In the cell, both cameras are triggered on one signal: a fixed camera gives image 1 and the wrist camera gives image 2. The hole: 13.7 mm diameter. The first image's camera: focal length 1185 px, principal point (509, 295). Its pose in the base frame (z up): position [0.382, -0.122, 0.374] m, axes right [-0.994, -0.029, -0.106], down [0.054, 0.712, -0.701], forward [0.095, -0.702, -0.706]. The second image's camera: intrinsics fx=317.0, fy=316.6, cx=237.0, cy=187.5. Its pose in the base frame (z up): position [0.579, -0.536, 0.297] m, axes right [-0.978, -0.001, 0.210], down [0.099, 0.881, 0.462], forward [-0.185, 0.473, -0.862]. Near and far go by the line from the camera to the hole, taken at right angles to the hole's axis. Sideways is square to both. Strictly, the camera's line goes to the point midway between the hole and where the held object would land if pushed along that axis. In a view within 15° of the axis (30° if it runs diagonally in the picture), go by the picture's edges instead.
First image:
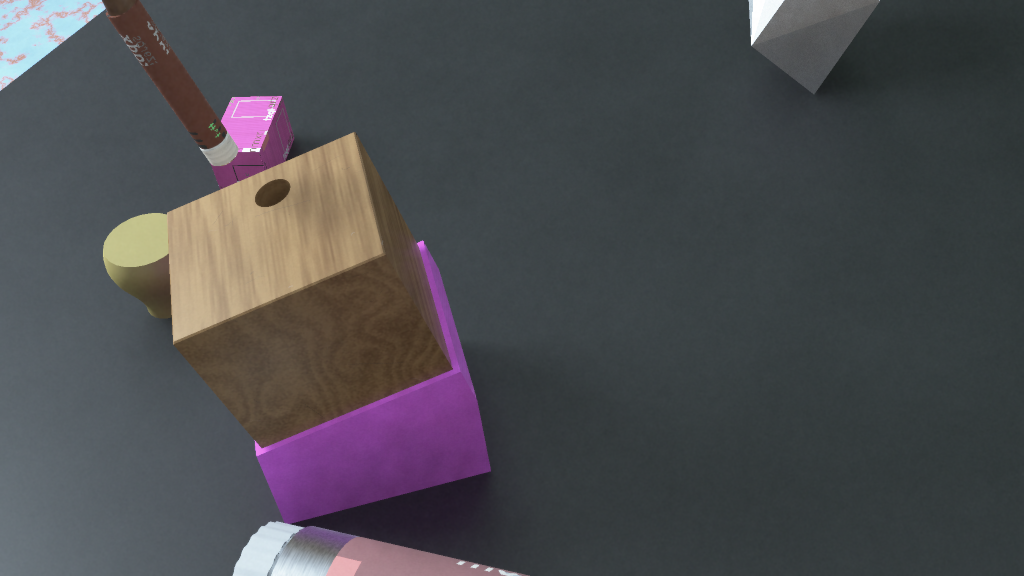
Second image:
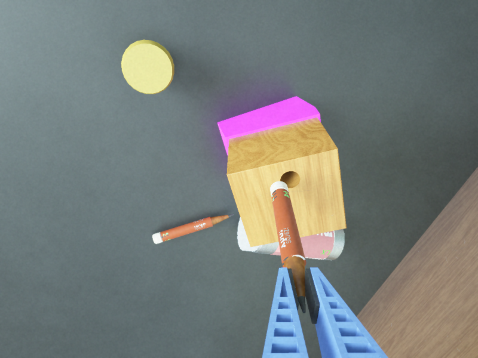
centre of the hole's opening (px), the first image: (272, 192)
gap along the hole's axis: 17.2 mm
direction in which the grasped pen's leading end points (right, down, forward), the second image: [0.00, -0.53, 0.85]
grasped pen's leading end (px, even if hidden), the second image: (278, 187)
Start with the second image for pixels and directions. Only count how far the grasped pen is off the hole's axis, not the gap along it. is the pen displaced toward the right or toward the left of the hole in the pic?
toward the left
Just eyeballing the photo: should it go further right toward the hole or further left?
It should go further right.
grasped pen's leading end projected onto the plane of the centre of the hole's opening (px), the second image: (275, 174)
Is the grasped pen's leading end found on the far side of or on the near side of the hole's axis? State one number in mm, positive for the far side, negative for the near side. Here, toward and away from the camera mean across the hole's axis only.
-6.7
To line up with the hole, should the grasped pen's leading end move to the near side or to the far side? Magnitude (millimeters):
far side, 6.7 mm
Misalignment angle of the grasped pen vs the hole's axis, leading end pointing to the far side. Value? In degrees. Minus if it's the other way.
-1
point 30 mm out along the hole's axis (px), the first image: (231, 130)
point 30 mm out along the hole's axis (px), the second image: (297, 204)
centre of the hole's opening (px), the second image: (290, 179)
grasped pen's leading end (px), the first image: (225, 156)
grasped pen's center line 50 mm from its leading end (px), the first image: (148, 44)
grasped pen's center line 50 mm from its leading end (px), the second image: (289, 241)
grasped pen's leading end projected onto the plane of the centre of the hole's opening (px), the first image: (248, 191)
